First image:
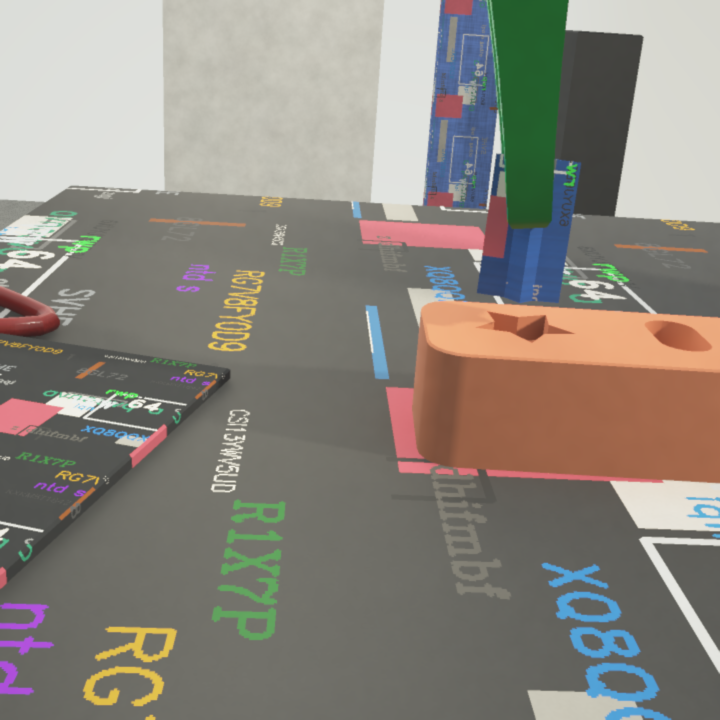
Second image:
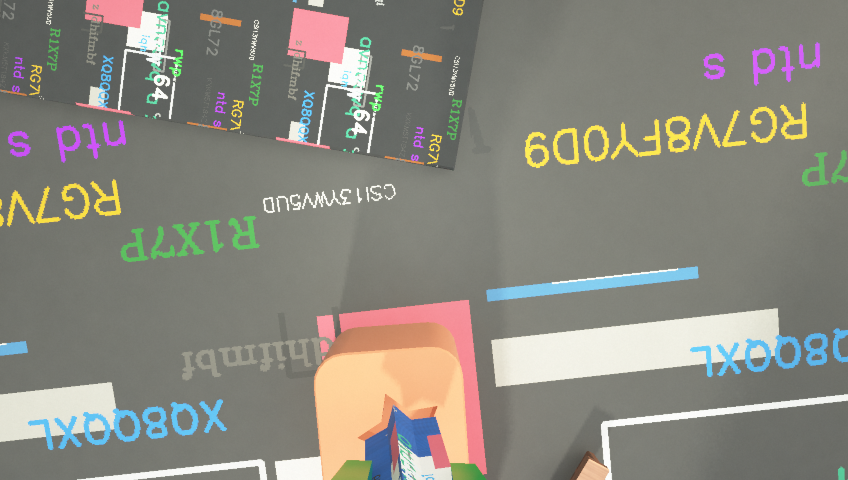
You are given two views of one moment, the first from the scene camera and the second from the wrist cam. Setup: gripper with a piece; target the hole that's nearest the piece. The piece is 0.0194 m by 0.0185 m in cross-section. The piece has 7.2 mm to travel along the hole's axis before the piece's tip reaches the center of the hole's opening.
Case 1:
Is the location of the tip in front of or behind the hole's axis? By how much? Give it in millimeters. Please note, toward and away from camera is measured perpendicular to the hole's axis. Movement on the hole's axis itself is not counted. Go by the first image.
behind, 0.3 mm
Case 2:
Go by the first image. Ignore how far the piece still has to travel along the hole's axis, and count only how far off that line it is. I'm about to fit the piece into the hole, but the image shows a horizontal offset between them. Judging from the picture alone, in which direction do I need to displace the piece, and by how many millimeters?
Right, 2.4 mm.
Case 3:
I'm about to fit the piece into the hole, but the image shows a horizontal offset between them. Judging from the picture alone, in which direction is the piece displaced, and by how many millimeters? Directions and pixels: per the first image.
Left, 2.4 mm.
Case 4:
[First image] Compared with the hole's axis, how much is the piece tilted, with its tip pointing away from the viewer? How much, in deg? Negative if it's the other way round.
-6.7
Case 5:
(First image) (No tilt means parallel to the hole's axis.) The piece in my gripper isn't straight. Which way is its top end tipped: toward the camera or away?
Away from the camera.
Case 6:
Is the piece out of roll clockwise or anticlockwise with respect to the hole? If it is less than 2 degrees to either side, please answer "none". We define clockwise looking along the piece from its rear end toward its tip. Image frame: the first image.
clockwise
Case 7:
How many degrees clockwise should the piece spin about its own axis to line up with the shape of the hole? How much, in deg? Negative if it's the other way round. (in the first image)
-6.1
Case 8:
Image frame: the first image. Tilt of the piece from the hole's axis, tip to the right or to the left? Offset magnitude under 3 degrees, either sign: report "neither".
neither
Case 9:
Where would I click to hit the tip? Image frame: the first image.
[516, 295]
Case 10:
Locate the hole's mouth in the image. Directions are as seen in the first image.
[523, 325]
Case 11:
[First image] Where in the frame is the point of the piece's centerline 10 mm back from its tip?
[522, 254]
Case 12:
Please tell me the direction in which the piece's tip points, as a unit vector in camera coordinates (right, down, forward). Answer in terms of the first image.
[-0.11, 0.97, 0.24]
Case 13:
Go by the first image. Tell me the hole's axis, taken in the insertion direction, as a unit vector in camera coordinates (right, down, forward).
[-0.06, 0.94, 0.35]
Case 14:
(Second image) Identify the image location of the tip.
[403, 438]
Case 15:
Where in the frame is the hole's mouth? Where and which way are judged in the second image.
[402, 434]
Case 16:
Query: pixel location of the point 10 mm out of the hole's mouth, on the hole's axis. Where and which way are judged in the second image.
[401, 453]
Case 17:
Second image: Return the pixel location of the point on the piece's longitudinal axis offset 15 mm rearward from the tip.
[409, 472]
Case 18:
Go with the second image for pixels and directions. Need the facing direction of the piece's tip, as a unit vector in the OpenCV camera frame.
[-0.12, -0.12, 0.99]
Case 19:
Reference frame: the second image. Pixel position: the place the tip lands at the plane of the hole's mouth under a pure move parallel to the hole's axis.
[404, 426]
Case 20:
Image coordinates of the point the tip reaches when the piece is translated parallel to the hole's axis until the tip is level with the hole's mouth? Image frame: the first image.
[513, 324]
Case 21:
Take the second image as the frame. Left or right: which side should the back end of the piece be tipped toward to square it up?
Left
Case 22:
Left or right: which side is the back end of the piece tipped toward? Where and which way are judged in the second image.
Right
